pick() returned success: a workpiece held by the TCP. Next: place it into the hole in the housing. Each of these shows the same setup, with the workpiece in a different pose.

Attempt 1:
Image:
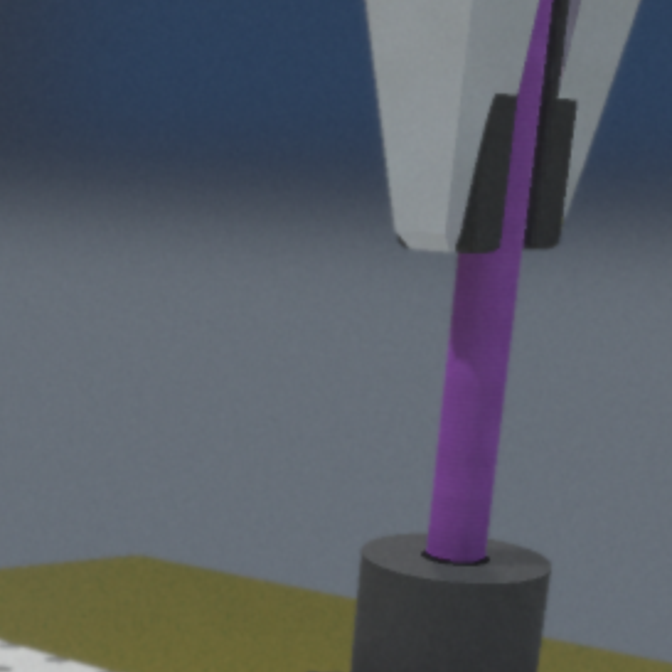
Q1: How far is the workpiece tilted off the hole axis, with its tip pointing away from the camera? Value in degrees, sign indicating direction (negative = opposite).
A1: 0

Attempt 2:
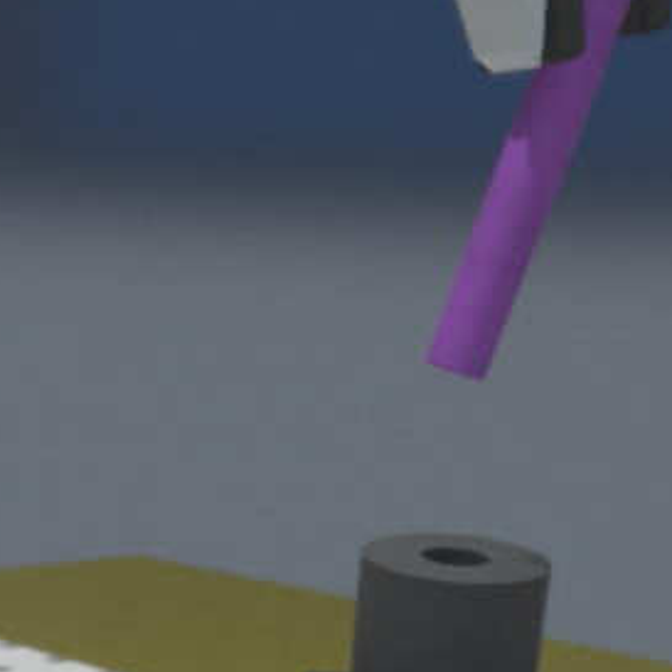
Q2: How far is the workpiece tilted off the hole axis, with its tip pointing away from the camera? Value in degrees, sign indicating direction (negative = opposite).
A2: -10

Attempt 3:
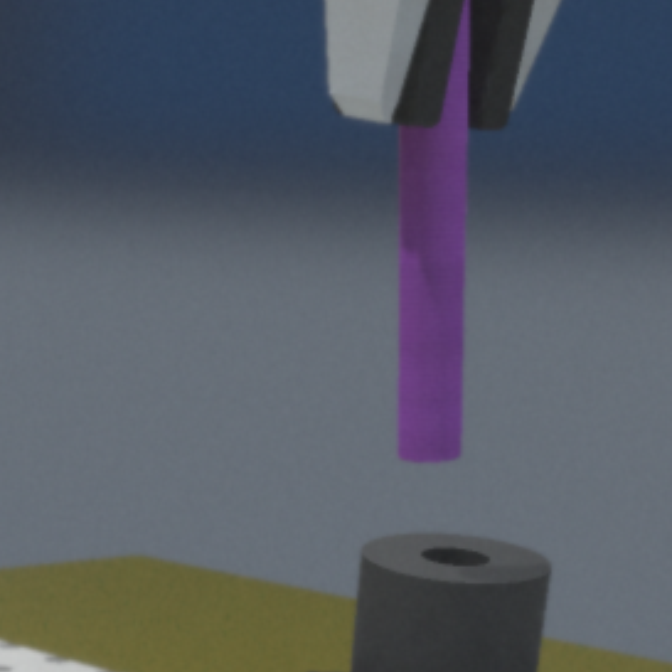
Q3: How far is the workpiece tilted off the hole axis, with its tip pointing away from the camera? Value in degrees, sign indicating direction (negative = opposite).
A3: -2

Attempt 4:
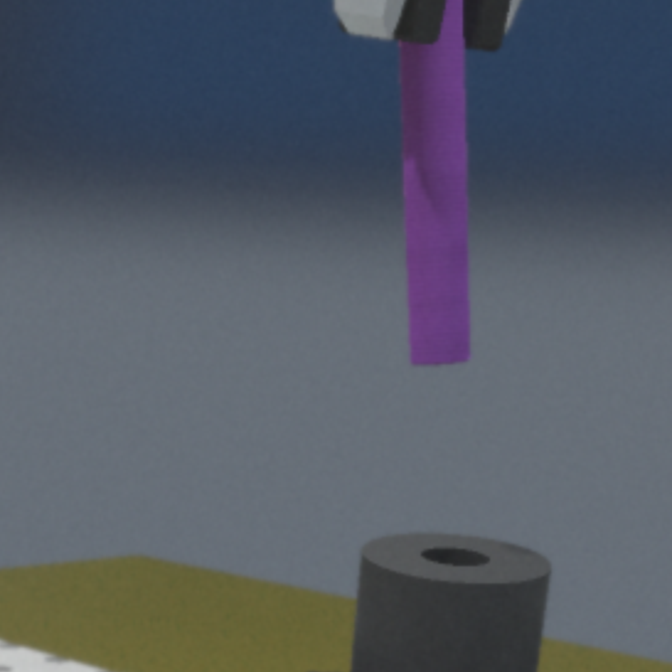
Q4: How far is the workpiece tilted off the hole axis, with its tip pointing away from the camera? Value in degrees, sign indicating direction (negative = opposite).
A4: -4

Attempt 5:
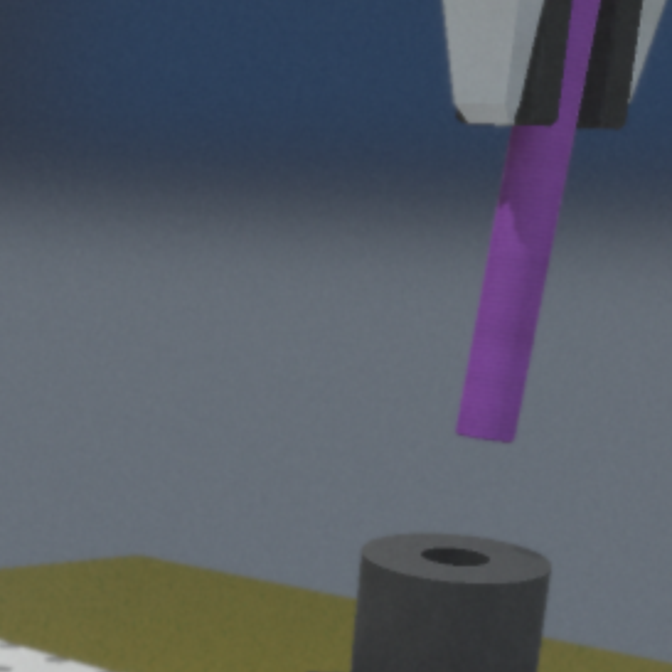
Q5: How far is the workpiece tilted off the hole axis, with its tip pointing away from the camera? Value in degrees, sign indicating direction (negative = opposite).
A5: -8

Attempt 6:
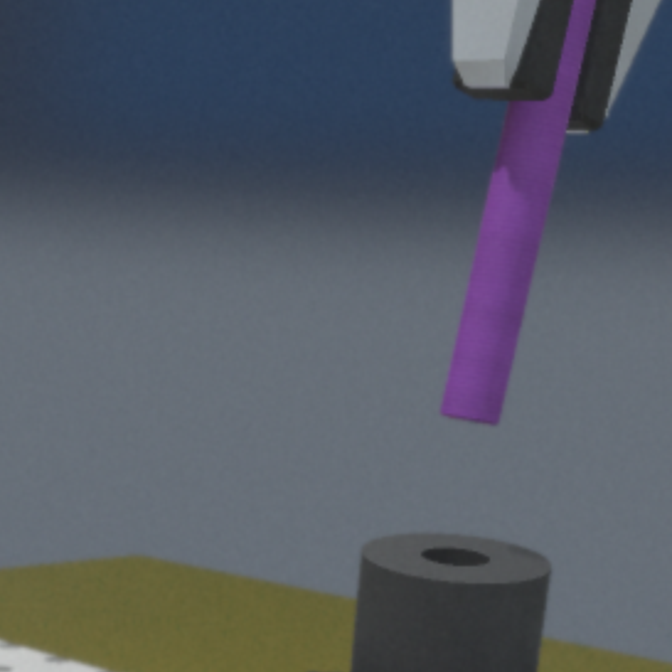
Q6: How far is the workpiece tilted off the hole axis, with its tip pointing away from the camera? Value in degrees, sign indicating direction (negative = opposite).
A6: -11

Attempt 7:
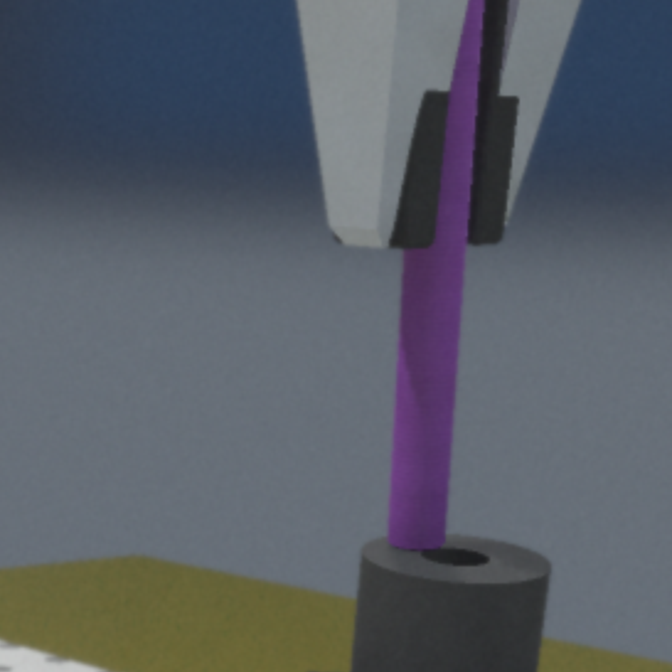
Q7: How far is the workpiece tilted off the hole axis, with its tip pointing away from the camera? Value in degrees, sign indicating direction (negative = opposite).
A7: 4

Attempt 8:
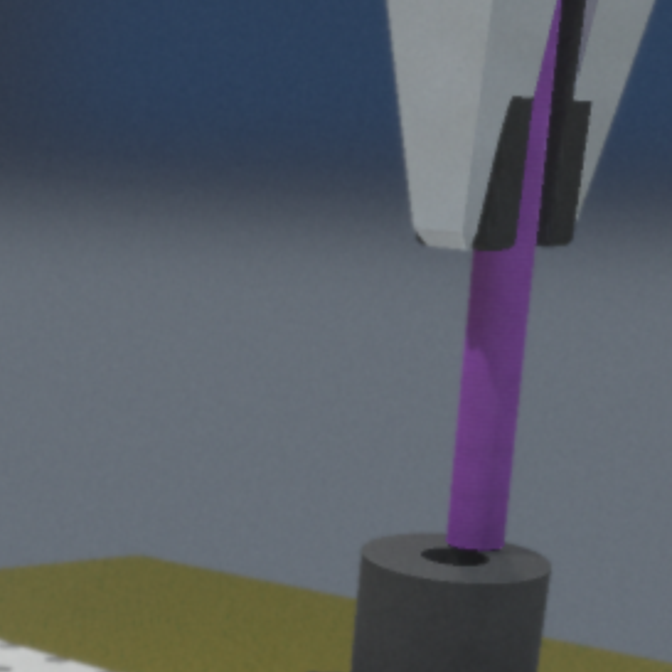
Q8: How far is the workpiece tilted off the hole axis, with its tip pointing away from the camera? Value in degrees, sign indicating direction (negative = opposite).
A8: -1
